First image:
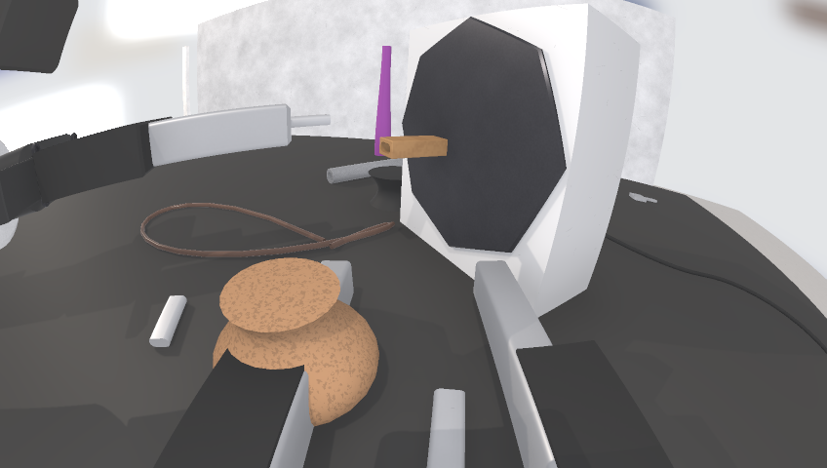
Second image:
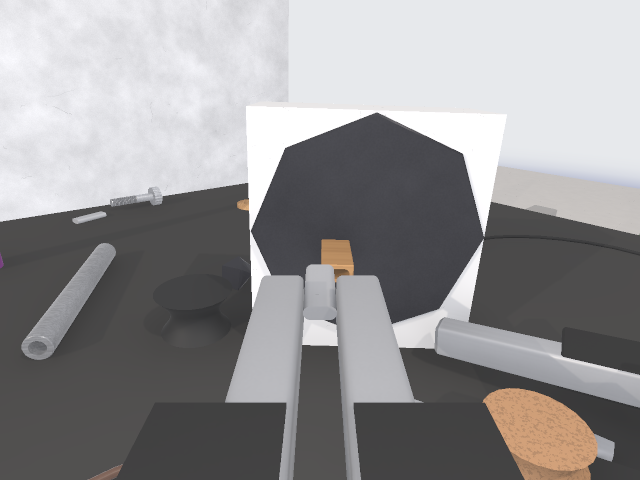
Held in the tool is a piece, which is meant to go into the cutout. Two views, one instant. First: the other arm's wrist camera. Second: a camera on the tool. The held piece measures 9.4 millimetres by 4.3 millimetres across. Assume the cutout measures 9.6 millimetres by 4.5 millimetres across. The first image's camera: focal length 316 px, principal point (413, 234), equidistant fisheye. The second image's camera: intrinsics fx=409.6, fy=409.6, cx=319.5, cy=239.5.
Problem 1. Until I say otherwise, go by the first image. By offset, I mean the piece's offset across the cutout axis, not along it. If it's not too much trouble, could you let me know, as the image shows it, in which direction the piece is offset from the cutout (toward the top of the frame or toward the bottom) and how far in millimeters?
Toward the top of the frame, 13 mm
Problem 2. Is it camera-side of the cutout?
No.
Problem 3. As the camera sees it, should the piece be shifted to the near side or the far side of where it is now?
the near side
